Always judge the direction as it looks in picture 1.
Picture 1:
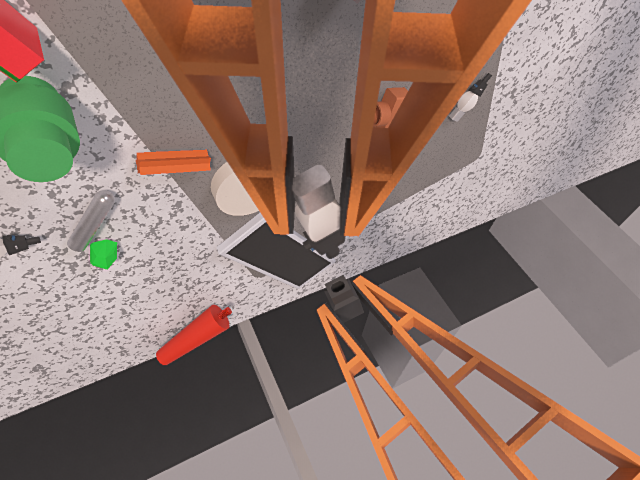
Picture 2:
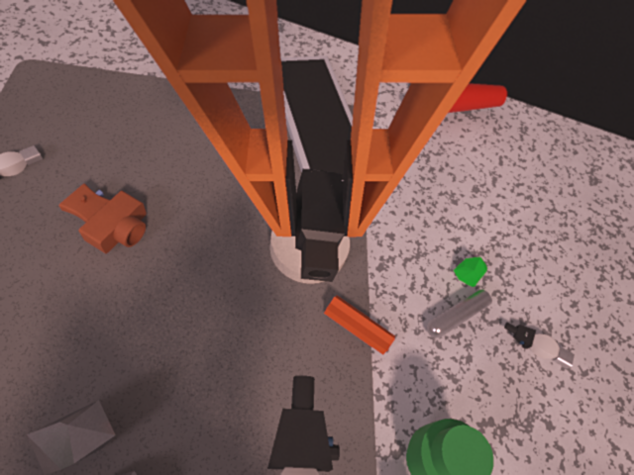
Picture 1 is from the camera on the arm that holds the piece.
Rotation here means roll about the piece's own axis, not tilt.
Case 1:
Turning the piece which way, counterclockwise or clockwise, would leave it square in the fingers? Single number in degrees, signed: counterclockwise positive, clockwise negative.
-30.3
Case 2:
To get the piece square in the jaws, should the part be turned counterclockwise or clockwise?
clockwise
